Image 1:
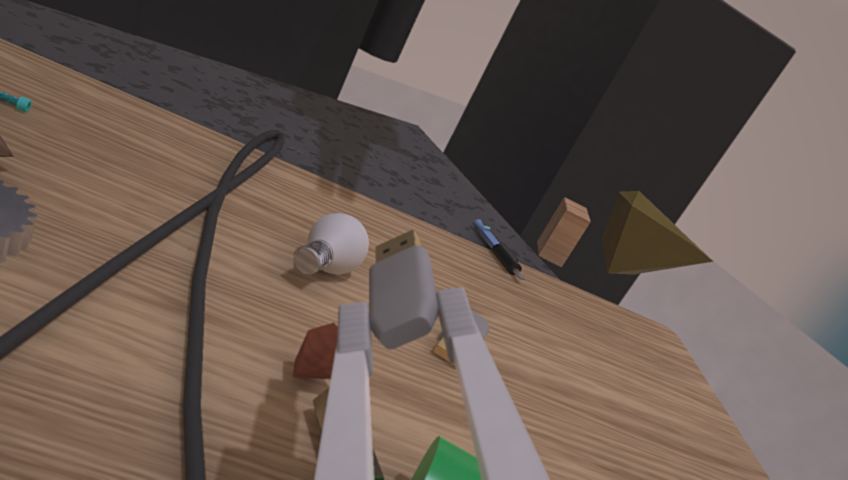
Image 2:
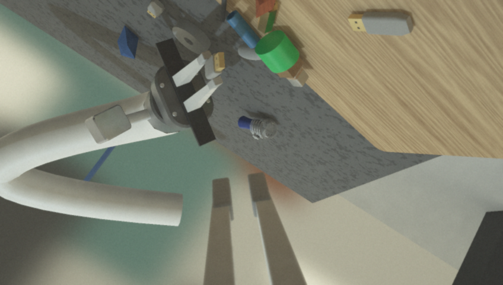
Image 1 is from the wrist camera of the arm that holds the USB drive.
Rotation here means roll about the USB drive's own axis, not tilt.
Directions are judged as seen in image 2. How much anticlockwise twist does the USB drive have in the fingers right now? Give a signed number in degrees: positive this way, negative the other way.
-19
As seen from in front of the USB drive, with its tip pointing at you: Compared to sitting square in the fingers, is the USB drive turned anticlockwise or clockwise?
clockwise
